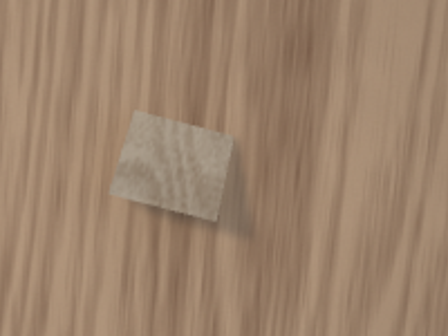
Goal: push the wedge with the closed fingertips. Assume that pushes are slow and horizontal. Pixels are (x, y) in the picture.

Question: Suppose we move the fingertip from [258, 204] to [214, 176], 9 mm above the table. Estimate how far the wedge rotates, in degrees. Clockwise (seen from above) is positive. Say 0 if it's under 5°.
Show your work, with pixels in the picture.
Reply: In the picture, it goes mostly left.
The center of mass is at [171, 175].
The push's line passes above the center of mass.
Pushing left, above the center of mass, turns it counterclockwise.
Answer: -9
